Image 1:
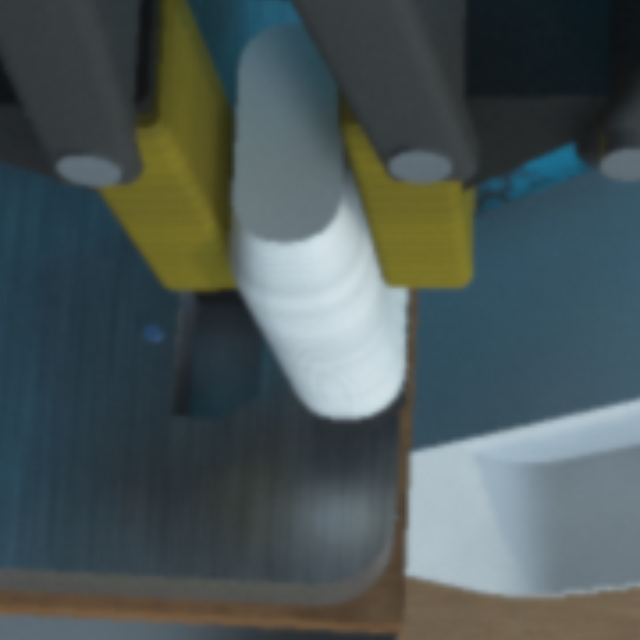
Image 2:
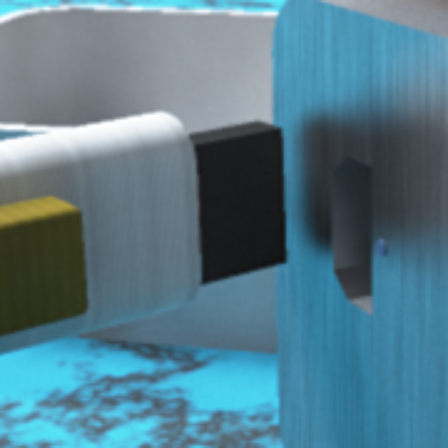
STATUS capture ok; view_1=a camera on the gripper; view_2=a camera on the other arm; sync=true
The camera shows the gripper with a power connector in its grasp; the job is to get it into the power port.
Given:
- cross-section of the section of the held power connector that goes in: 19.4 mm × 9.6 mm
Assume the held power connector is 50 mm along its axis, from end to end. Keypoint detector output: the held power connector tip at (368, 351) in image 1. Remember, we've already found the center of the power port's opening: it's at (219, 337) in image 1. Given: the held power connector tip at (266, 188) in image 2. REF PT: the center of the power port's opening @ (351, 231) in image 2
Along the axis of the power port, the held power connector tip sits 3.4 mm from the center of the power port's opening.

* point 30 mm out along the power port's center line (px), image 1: (187, 228)
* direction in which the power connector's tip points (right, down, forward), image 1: [0.06, 0.15, 0.99]
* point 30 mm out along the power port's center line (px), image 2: (138, 271)
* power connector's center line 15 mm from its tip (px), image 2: (174, 209)
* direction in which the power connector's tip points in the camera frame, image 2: [0.78, -0.16, 0.61]
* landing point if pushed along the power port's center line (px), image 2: (288, 184)
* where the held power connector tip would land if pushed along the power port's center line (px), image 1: (367, 361)

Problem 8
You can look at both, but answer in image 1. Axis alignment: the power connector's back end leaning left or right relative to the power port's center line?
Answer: left

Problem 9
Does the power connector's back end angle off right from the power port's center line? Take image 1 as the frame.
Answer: no

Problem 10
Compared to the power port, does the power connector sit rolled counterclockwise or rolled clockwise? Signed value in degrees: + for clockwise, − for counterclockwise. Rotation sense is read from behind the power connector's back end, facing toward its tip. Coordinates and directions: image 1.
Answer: -1

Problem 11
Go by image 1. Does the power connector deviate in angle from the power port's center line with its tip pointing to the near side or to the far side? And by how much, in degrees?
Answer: near side, 2°

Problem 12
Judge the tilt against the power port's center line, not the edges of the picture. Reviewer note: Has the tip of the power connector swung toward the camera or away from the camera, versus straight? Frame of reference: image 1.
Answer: The tip has swung 2° toward the camera.

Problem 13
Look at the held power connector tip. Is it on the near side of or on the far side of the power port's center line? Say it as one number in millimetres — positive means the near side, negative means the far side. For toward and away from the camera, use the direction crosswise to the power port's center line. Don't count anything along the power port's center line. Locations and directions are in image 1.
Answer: 5.2

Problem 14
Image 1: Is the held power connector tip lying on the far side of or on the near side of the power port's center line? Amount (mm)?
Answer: near side, 5.2 mm

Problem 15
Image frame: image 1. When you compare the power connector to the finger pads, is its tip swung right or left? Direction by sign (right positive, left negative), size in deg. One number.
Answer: 0

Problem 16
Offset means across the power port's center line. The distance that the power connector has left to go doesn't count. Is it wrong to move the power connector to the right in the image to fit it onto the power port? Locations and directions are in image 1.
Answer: Yes

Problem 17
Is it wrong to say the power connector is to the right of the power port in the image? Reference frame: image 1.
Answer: No

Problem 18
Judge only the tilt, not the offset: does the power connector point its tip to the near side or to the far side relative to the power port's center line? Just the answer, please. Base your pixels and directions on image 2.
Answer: far side

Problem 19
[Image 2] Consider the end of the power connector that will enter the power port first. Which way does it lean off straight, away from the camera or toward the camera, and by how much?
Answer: Away from the camera, 7°
